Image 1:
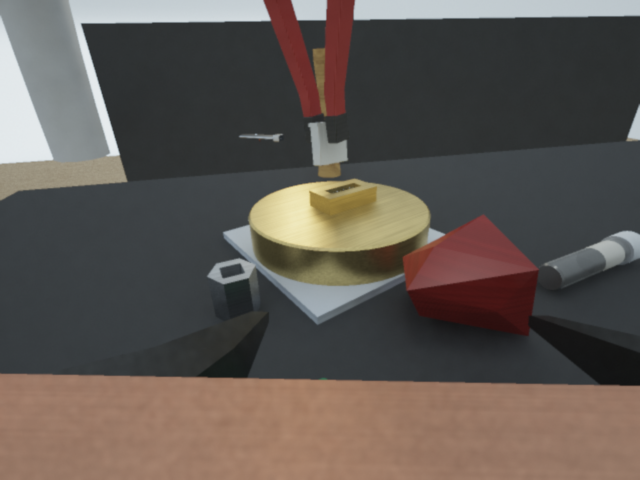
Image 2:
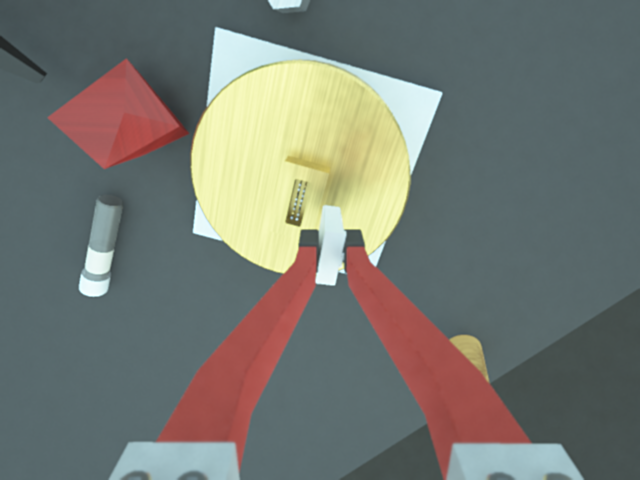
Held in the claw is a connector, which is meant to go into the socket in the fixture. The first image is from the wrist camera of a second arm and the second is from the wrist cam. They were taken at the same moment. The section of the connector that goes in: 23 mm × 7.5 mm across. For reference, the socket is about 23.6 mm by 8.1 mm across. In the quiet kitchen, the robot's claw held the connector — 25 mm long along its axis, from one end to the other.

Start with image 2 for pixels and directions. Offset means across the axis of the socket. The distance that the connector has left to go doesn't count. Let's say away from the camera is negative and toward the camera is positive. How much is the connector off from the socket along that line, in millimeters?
-3.0 mm
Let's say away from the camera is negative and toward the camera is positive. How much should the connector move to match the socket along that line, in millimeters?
+3.0 mm
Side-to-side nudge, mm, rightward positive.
-16.2 mm
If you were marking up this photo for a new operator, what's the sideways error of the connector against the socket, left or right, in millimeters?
Right, 16.2 mm
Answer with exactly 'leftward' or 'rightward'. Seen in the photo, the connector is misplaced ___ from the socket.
rightward
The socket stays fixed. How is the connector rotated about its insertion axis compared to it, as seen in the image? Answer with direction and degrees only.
counterclockwise 5 degrees
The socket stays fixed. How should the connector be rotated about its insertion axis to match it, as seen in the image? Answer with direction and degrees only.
clockwise 5 degrees
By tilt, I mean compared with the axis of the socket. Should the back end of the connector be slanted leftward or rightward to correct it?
It should be slanted leftward.
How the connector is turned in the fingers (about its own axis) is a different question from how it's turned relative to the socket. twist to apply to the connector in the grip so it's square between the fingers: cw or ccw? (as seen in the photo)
ccw
